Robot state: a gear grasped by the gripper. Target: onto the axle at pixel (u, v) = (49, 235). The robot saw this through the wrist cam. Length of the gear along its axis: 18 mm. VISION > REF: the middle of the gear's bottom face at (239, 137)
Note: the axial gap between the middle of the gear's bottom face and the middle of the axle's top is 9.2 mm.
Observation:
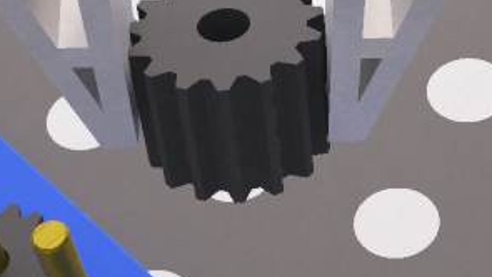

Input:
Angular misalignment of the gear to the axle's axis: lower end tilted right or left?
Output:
left
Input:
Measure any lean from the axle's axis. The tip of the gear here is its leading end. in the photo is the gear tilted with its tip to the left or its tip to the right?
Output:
left
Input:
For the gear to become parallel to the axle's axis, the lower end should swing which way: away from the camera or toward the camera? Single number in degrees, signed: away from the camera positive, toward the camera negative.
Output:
+9
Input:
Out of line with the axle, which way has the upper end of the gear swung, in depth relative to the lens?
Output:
Away from the lens
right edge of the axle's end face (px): (65, 230)
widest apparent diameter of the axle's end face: 33 px
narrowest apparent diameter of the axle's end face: 27 px
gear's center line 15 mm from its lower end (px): (226, 45)
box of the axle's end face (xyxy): [33, 221, 65, 248]
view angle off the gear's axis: 49°
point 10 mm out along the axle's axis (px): (31, 190)
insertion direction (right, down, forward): [0.11, 0.46, 0.88]
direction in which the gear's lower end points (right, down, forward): [0.10, 0.60, 0.79]
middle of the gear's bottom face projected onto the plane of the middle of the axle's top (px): (247, 180)
